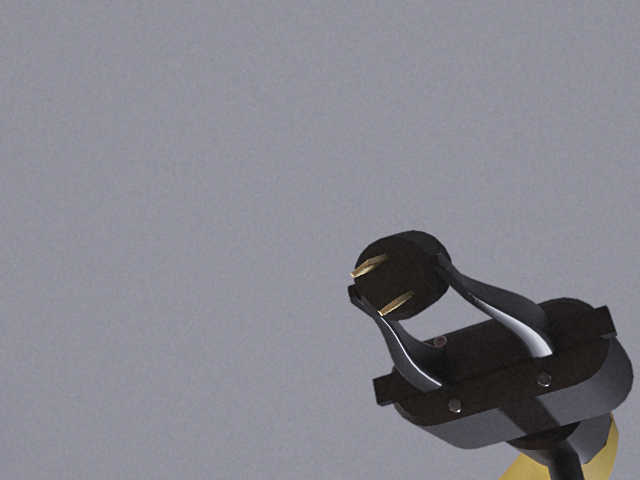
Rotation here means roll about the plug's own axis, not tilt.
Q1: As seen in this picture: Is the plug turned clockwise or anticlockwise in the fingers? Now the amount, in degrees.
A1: Anticlockwise, 17 degrees
